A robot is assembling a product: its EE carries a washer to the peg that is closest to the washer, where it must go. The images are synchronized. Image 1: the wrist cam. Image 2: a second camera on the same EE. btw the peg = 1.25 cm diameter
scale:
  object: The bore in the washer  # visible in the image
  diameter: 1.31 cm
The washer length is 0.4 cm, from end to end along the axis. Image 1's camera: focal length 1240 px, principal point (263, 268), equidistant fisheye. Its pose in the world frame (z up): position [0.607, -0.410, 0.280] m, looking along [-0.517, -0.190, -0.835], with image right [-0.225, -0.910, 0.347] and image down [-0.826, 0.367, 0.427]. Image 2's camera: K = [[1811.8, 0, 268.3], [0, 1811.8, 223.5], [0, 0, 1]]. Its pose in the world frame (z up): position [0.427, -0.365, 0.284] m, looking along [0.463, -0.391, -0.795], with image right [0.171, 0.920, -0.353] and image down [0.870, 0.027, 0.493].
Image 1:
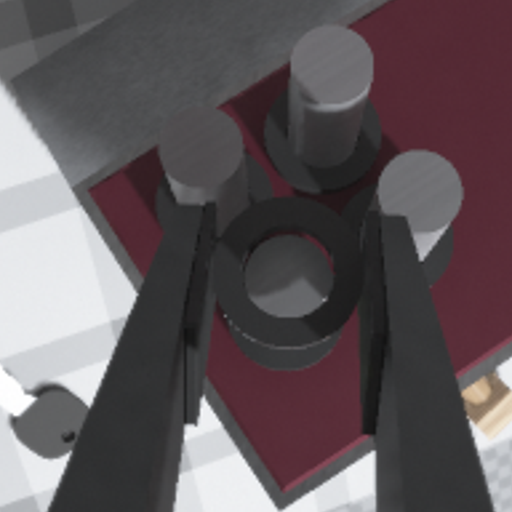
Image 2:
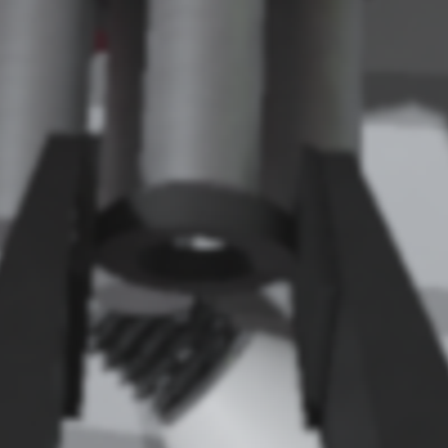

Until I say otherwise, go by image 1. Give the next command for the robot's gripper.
It's lined up and straight, so slide it straight on.
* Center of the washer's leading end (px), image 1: (288, 275)
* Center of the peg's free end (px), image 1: (287, 277)
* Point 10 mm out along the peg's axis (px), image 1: (288, 267)
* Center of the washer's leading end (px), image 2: (197, 223)
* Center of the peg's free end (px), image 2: (198, 201)
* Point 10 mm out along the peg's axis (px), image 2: (194, 290)
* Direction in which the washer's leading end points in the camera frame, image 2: [0.03, -0.93, 0.37]
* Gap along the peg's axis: 0.3 cm
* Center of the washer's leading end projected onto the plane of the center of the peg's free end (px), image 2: (198, 201)
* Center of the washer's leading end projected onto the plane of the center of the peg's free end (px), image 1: (288, 278)
